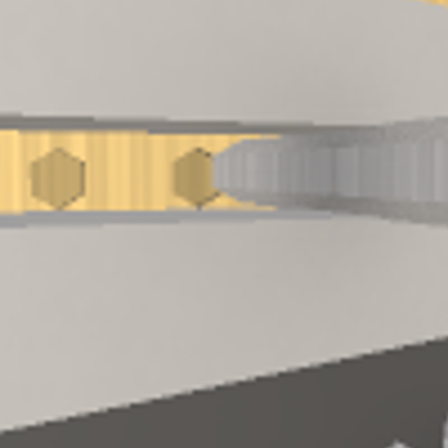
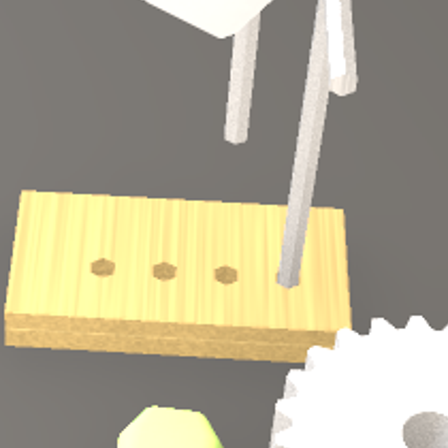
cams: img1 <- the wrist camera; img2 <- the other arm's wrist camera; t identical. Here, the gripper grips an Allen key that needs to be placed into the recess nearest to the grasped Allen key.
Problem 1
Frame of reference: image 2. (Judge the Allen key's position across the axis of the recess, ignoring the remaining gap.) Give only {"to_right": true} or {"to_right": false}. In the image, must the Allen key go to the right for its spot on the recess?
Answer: {"to_right": true}
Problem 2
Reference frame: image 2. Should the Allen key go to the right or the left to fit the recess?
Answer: It should go to the right.
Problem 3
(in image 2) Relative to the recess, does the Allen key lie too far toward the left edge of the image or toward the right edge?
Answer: It lies too far toward the left edge.
